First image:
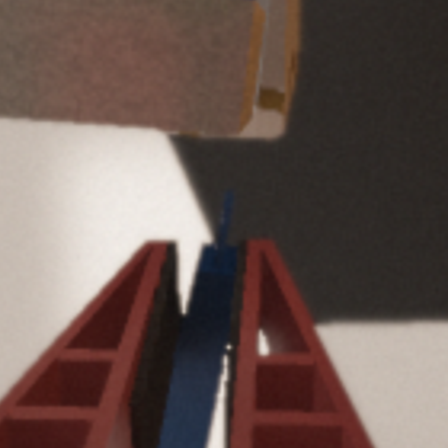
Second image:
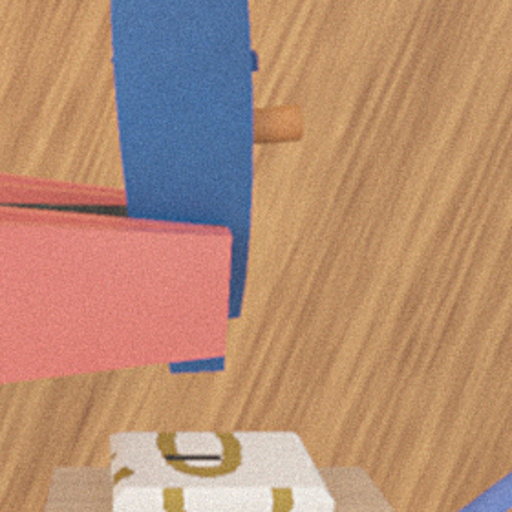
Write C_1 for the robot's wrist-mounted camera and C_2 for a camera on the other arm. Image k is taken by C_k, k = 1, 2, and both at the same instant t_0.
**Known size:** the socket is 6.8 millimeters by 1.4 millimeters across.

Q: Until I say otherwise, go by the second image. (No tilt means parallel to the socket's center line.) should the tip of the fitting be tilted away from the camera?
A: no
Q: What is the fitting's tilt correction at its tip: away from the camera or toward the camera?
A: The tip needs 11° toward the camera.
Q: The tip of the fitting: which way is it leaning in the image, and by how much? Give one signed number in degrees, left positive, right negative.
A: -4°
